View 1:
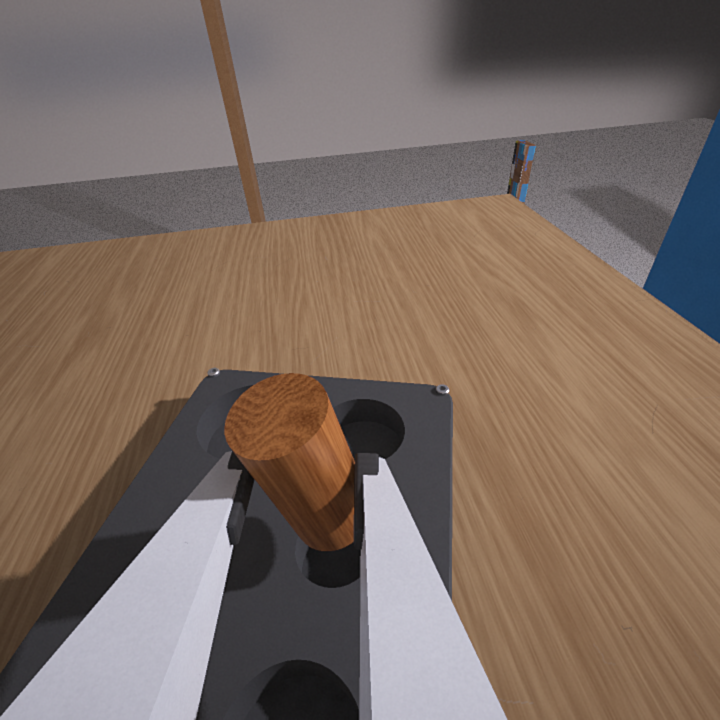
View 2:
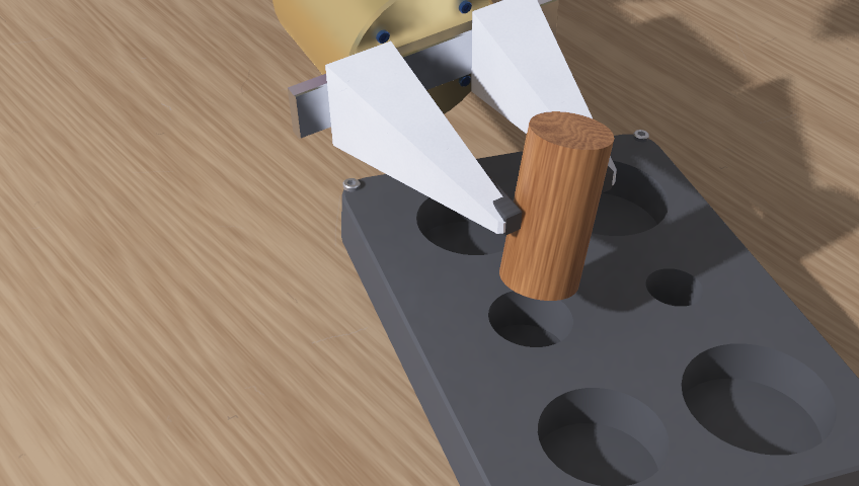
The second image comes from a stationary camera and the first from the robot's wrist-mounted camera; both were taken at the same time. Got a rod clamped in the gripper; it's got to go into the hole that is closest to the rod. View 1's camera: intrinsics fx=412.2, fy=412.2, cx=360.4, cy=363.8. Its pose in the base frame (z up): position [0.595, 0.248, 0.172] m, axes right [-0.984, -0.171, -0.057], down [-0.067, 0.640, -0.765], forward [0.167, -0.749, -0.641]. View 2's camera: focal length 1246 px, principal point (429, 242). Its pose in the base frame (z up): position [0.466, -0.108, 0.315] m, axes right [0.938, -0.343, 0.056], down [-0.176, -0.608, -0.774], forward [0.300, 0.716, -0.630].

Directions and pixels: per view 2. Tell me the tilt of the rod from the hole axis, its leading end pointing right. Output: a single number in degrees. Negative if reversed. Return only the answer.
-3

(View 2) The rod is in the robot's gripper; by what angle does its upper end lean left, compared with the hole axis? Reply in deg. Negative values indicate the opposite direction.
-3

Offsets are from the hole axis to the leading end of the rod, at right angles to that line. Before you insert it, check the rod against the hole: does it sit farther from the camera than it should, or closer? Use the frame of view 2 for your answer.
Closer

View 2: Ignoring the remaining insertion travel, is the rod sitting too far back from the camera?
No.

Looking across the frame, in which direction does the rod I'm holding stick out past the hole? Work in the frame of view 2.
To the right.

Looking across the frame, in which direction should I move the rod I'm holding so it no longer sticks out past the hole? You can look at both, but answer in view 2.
To the left.

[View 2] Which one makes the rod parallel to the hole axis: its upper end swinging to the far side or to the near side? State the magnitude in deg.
Near side, 9°

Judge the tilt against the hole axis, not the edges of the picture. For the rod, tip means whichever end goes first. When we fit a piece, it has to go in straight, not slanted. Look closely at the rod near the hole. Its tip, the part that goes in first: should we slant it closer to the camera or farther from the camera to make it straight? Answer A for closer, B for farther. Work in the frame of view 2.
B
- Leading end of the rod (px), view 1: (331, 510)
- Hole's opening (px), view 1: (335, 545)
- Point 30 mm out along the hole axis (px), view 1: (326, 501)
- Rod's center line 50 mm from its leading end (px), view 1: (283, 426)
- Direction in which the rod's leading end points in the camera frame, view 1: [0.20, 0.69, 0.69]
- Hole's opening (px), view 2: (530, 317)
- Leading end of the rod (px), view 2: (539, 278)
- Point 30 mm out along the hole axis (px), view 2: (540, 251)
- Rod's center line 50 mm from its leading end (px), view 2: (567, 146)
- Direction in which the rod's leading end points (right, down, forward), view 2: [-0.14, 0.85, 0.50]
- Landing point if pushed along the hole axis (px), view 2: (532, 322)
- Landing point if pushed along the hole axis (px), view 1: (337, 539)
